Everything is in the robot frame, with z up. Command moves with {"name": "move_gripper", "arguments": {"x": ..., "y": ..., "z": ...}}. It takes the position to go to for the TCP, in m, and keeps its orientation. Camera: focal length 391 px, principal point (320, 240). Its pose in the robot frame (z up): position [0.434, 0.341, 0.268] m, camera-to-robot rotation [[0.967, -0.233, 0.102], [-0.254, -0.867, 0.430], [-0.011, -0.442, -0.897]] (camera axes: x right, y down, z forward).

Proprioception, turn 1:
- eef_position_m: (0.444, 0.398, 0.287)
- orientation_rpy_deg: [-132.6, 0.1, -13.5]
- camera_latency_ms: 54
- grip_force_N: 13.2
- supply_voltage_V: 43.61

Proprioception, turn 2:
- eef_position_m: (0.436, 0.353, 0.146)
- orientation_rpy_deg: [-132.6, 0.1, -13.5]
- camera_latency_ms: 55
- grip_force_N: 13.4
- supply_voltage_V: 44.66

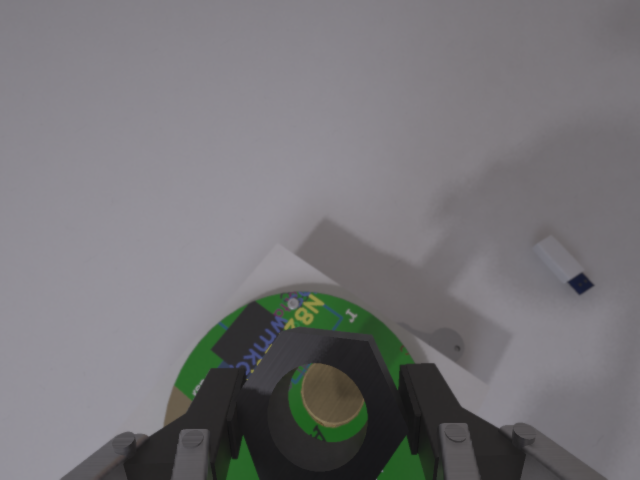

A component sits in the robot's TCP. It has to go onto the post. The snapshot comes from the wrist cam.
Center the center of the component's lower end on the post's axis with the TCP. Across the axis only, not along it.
{"name": "move_gripper", "arguments": {"x": 0.439, "y": 0.357, "z": 0.146}}

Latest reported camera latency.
55 ms

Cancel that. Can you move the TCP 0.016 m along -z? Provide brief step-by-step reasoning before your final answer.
Now at (0.436, 0.353, 0.146)
Move by (0.000, 0.000, -0.016)
x: 0.436 + 0.000 = 0.436
y: 0.353 + 0.000 = 0.353
z: 0.146 - 0.016 = 0.130
Final answer: {"name": "move_gripper", "arguments": {"x": 0.436, "y": 0.353, "z": 0.130}}
